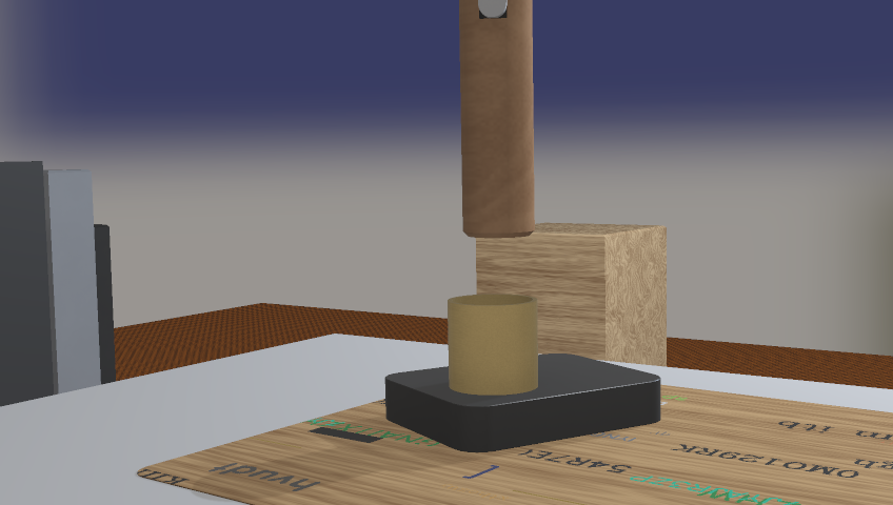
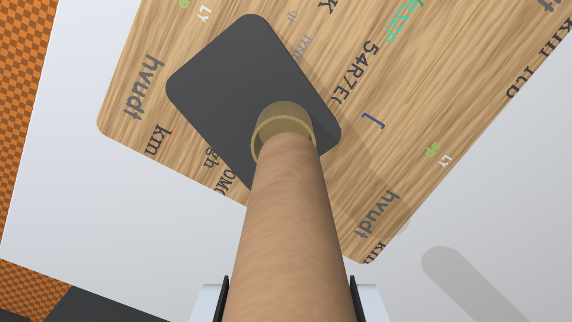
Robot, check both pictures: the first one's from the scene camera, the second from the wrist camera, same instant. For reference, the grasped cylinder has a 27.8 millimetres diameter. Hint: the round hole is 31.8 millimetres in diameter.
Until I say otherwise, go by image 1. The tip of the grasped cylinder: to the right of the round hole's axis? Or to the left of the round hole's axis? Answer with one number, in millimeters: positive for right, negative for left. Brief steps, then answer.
Tip at (498, 235), round hole at (492, 299)
Gap along the axis ≈ 25.3 mm
Pushed straight in, it lands at (499, 300)
Its miss has a component of 7.4 px right
Scale that way ≈ 2.57 px/mm
Offset = 7.4 / 2.57 = 2.9 mm
Answer: 2.9
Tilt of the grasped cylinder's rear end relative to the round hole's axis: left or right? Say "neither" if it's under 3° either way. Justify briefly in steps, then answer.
Tip at (498, 235)
50 mm back along its center line: (497, 105)
If it were straight, that would be at (497, 105)
The difference has a component of 0.0 px right
At about 2.61 px/mm, that's 0.0 / 2.61 = 0.0 mm
Its rear end leans asin(0.0 / 50) = 0° that way
Answer: neither
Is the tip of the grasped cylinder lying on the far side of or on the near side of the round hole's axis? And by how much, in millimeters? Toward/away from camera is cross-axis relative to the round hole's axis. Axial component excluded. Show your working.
Image 1: tip at (498, 235), round hole at (492, 299)
Image 2: tip at (288, 159), round hole at (283, 147)
Let g be the gap along the axis, d the offset away from image 1's camera, and s the offset to the right in image 1
s ≈ 2.9 mm
In image 1 it looks 24.7 mm out along the axis: 0.99 g + 0.13 d = 24.7
In image 2 it looks 2.7 mm across the axis (right is positive): -0.99 d - 0.12 s = 2.7
Solving: g = 25.4 mm, d = -3.1 mm
Answer: near side, 3.1 mm
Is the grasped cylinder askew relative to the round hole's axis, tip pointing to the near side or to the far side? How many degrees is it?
0°
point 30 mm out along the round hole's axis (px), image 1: (491, 223)
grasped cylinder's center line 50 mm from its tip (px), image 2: (289, 218)
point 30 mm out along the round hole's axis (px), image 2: (282, 170)
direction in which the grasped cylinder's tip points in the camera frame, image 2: [0.01, -0.38, 0.92]
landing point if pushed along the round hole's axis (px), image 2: (288, 141)
